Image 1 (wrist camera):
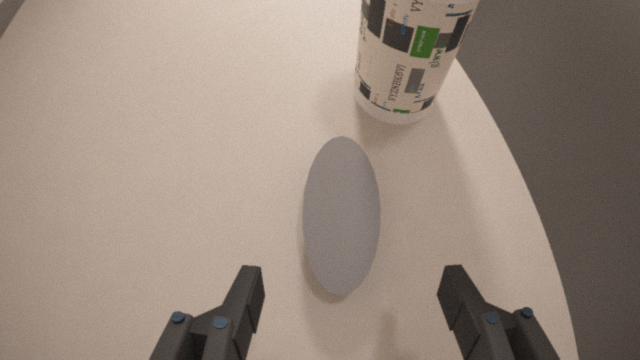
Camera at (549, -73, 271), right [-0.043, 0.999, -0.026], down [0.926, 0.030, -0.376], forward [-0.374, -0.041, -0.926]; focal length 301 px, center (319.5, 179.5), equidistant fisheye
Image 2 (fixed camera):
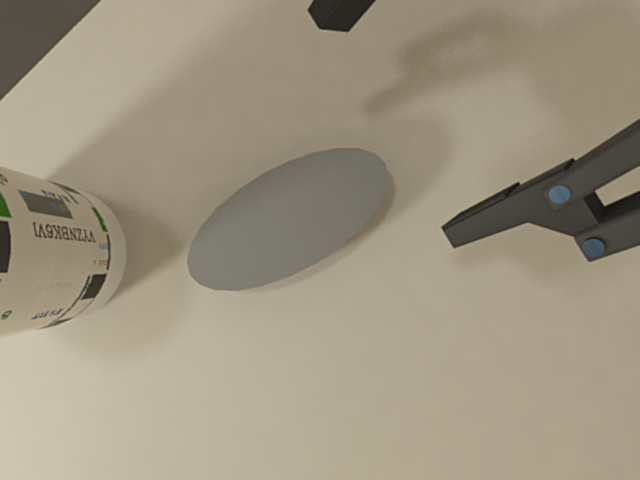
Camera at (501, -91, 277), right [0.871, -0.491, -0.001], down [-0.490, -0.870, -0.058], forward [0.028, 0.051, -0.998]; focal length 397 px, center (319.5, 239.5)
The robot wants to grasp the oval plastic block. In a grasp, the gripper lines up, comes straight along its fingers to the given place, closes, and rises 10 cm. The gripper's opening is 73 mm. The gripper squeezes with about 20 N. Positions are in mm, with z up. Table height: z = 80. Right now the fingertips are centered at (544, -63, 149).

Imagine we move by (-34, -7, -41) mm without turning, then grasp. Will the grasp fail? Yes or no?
Yes

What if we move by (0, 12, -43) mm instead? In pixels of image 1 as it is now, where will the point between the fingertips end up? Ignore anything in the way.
(370, 287)

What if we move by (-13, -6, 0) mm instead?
(340, 253)

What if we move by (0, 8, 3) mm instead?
(374, 283)

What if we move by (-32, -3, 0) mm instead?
(347, 208)

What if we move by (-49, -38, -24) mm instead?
(279, 188)

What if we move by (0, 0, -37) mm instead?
(347, 285)

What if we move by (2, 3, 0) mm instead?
(361, 288)

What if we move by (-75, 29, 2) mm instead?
(413, 122)
